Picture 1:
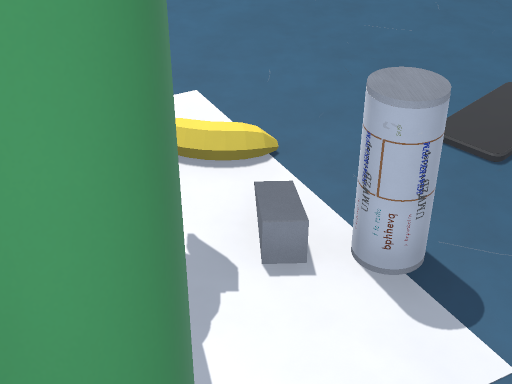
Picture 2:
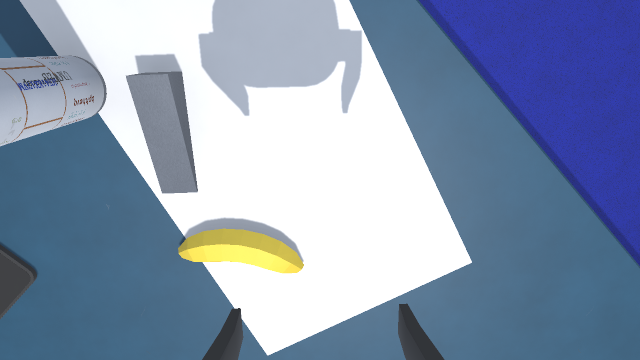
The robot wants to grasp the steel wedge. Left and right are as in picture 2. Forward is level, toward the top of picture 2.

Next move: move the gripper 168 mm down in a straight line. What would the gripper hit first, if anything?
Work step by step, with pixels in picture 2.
Path of the gripper's tip: [320, 320] to [317, 196]
Height above the table: 200 mm to 33 mm
Nothing is in the way.
Answer: Nothing
